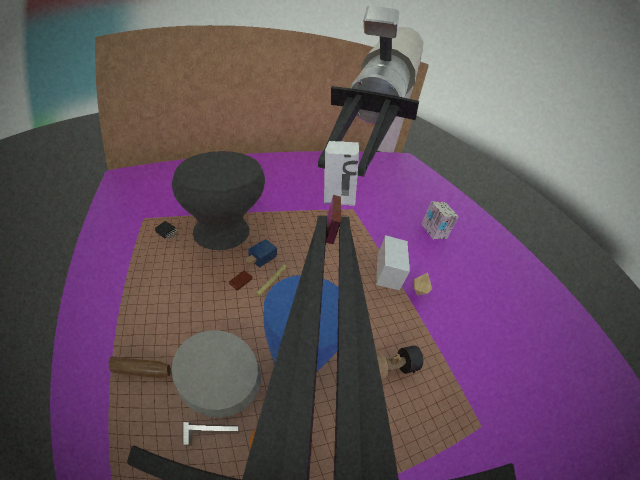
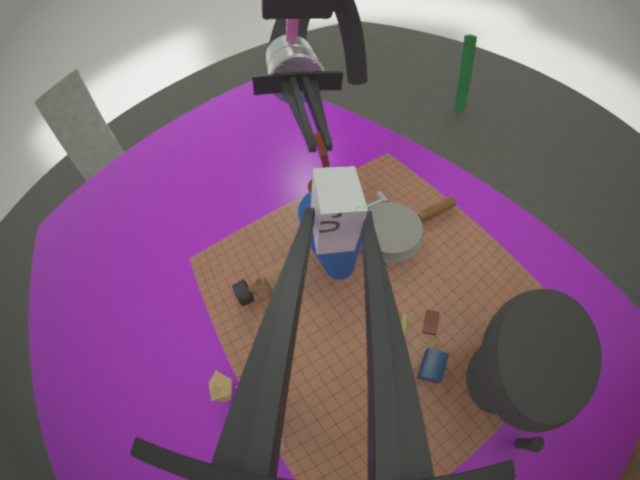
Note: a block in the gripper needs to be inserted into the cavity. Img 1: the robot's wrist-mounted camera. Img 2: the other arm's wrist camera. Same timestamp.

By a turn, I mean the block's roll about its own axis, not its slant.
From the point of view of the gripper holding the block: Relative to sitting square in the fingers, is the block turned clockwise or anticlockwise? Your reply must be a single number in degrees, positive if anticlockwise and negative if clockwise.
-12
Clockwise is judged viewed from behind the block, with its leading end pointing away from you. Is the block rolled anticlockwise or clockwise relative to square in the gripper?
Clockwise
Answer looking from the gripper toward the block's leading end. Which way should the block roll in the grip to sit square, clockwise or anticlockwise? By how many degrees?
Anticlockwise, 12°
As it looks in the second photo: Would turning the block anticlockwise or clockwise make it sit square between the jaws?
Clockwise
